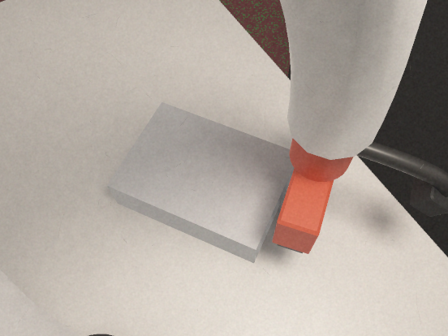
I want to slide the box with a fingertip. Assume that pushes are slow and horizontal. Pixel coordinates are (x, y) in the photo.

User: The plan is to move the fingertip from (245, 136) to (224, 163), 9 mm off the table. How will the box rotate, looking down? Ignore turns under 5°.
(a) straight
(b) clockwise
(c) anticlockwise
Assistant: a

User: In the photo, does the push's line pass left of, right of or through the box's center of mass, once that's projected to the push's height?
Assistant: Through it
